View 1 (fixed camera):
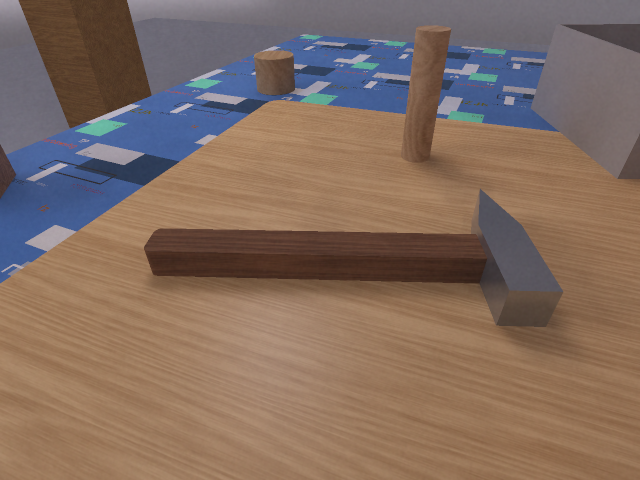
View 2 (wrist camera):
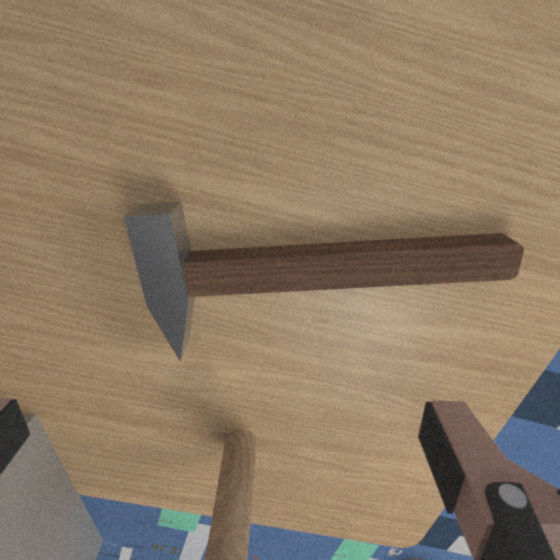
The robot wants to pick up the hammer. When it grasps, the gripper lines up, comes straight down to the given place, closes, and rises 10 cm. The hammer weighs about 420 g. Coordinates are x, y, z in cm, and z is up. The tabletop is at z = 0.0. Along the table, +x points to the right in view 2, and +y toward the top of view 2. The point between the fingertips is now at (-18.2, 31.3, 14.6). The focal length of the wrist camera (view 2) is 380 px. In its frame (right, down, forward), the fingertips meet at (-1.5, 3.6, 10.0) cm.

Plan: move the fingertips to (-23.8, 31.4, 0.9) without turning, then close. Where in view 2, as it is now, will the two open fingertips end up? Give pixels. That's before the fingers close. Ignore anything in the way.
(73, 235) and (250, 235)

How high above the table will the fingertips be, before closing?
0.9 cm

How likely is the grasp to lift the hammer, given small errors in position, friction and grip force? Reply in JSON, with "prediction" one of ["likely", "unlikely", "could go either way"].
{"prediction": "likely"}
